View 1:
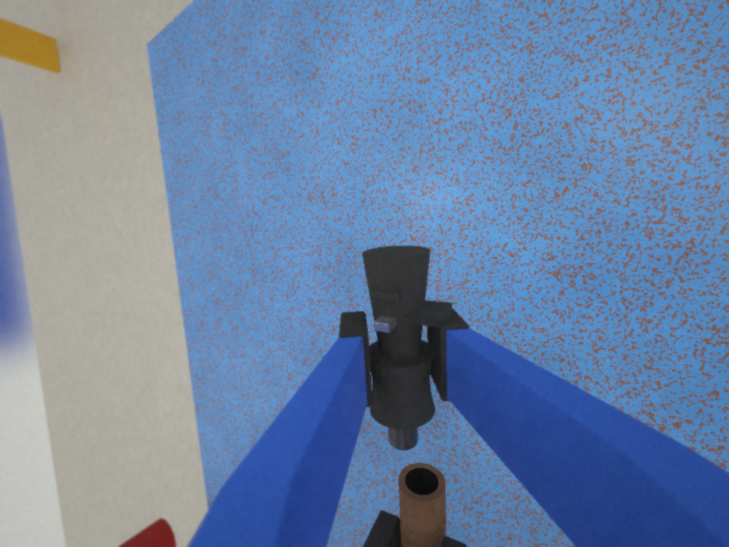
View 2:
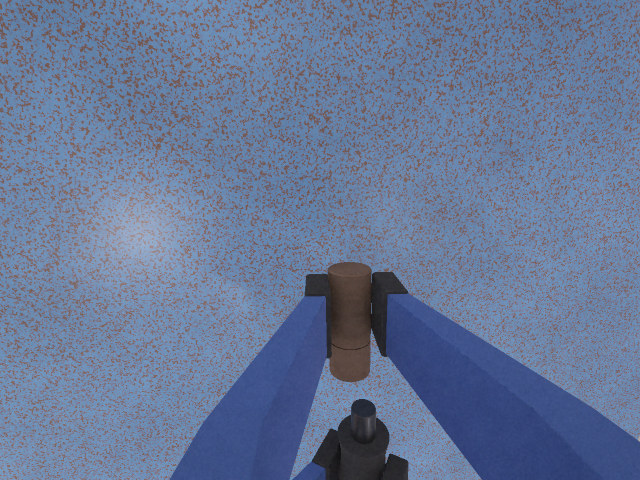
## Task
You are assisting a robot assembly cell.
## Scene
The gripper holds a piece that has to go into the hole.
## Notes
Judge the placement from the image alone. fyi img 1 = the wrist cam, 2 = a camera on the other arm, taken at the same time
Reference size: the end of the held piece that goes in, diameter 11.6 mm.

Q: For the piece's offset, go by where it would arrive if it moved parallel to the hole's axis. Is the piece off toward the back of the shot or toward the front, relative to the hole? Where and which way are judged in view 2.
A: Toward the front

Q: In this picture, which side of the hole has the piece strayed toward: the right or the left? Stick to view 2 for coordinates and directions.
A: It has strayed toward the right.
